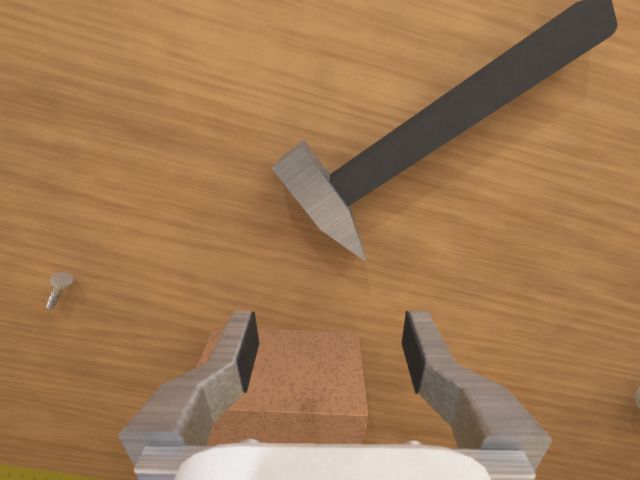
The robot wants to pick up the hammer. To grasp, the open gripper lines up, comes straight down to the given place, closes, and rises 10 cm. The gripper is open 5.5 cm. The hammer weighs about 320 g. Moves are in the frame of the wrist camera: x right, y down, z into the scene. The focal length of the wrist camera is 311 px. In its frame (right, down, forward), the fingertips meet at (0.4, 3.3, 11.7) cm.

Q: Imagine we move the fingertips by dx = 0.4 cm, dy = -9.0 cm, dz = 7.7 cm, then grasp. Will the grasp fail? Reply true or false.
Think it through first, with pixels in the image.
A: Open fingertips: (288, 149) and (377, 148)
Their height above the table: 1.1 cm
Way in: a finger hits the hammer at (286, 166).
Answer: true
